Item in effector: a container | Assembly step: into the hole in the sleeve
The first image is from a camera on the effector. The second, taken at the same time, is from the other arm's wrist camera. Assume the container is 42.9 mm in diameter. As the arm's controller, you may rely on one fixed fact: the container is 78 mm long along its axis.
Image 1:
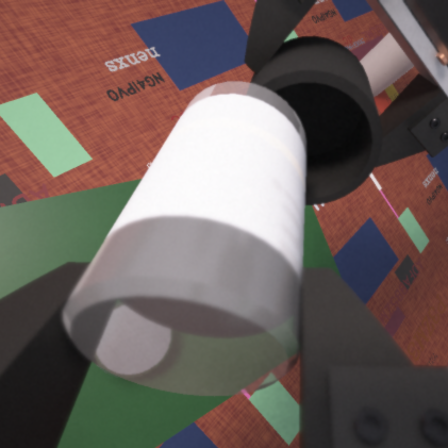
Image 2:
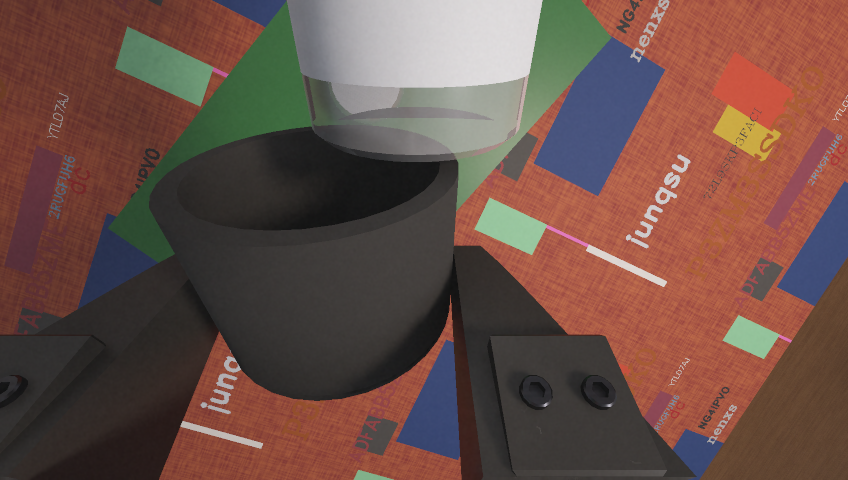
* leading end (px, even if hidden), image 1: (245, 143)
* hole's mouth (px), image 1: (308, 148)
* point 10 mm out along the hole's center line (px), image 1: (307, 163)
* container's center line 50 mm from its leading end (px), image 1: (215, 247)
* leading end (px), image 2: (416, 127)
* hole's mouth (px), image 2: (319, 163)
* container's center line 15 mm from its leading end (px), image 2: (415, 48)
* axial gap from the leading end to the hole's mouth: 3.0 mm
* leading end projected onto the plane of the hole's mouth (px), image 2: (416, 141)
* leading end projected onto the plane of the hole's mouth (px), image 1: (246, 139)

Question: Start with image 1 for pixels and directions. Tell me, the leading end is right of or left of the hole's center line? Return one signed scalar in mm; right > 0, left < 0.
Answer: -22.2

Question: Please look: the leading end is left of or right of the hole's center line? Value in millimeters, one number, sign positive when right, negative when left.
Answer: -22.2

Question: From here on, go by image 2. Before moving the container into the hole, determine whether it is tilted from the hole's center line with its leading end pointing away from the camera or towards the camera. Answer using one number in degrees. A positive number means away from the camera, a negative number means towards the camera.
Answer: 0

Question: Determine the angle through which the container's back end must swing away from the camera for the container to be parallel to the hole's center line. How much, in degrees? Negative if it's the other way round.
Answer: 0
